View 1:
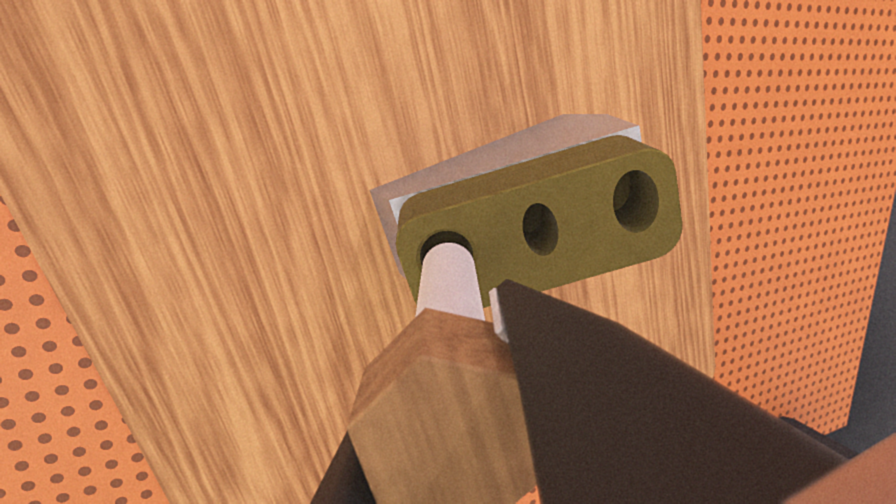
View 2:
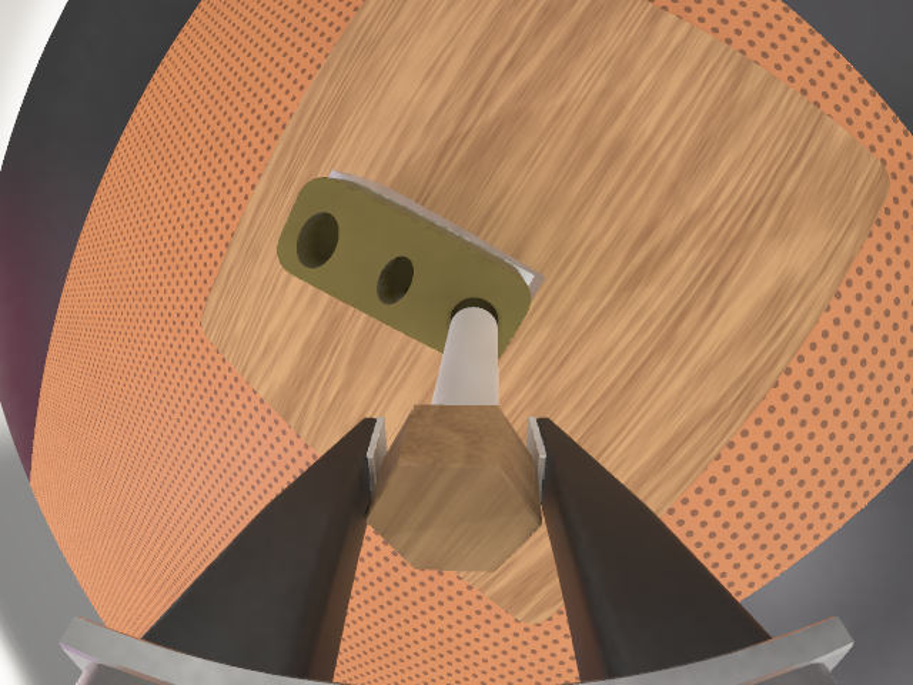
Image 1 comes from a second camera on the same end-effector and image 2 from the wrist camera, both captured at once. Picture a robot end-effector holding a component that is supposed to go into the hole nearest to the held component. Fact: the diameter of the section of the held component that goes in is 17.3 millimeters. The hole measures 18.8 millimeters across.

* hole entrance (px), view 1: (446, 257)
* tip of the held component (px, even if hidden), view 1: (448, 267)
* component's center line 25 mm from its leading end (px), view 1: (449, 293)
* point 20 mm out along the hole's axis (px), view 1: (450, 281)
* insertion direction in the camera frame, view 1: [-0.06, -0.37, 0.93]
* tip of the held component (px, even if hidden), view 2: (473, 328)
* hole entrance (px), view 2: (474, 322)
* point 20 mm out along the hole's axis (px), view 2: (474, 337)
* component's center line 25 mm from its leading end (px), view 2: (470, 359)
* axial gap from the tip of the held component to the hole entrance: 8.9 mm
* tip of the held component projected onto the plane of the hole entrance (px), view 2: (473, 322)
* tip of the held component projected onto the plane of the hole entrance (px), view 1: (447, 257)
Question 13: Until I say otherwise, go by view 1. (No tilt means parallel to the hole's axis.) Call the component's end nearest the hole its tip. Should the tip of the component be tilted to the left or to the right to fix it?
The tip should be tilted to the left.
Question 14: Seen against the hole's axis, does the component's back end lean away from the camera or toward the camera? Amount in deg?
toward, 6°
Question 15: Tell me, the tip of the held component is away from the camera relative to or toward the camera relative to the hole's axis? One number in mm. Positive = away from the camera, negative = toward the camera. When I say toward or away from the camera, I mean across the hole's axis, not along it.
-0.1
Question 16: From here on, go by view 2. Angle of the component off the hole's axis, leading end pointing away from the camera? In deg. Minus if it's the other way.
-6
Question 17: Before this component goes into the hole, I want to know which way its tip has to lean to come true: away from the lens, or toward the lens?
Away from the lens
